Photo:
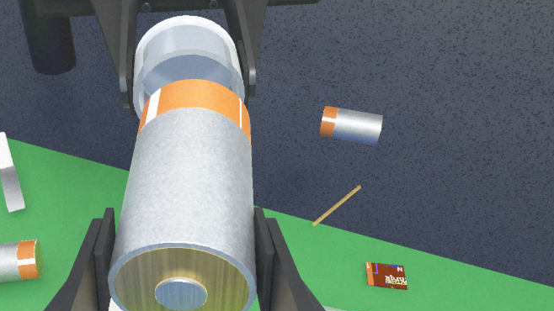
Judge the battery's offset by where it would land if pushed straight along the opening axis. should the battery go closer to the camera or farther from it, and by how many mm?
farther from the camera, 5.6 mm
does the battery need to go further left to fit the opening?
yes
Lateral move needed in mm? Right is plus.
-1.3 mm
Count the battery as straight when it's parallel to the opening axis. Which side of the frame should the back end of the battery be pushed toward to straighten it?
Right
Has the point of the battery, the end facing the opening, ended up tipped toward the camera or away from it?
Away from it
